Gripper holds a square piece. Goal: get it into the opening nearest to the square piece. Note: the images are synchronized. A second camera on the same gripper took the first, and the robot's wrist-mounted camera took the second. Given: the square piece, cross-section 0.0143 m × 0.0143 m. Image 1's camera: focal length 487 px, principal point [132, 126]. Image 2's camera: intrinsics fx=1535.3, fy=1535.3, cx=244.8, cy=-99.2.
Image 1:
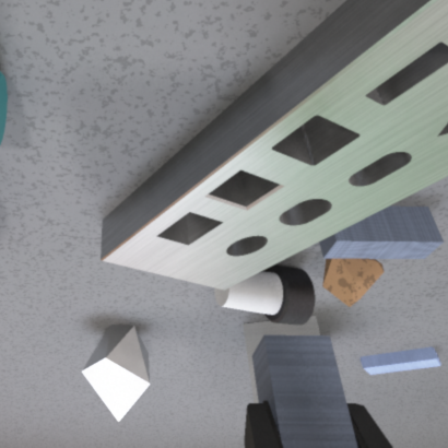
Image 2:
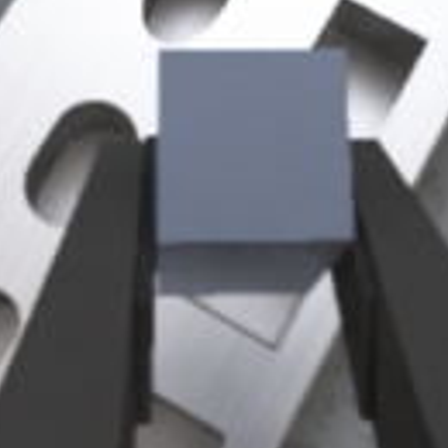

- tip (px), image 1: [289, 346]
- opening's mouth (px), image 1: [244, 191]
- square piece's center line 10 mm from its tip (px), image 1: [298, 394]
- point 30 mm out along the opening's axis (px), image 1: [261, 293]
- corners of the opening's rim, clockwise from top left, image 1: [207, 196], [241, 171], [281, 186], [246, 209]
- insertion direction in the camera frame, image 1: [0.00, -0.77, 0.63]
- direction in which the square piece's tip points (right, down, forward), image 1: [0.01, -0.74, 0.67]
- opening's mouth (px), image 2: [250, 260]
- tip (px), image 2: [232, 219]
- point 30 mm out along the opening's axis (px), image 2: [260, 212]
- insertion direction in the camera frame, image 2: [-0.03, 0.39, 0.92]
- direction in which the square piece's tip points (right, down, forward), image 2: [-0.05, 0.34, 0.94]
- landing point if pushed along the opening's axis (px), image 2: [224, 287]
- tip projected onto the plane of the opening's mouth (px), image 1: [257, 185]
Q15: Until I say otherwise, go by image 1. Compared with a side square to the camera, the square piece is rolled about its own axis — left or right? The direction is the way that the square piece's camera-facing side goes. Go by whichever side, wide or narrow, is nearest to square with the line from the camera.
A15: right
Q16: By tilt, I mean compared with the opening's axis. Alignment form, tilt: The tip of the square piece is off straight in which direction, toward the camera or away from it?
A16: The tip is off straight by 3° away from the camera.
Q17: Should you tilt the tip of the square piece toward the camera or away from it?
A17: toward
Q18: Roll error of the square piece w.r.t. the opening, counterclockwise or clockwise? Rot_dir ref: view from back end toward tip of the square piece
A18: counterclockwise
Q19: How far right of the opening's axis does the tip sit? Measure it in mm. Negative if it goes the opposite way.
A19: 4
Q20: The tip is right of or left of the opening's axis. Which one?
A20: right
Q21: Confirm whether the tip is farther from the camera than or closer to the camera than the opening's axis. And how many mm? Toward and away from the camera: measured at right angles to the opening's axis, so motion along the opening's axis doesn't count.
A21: 2 mm closer
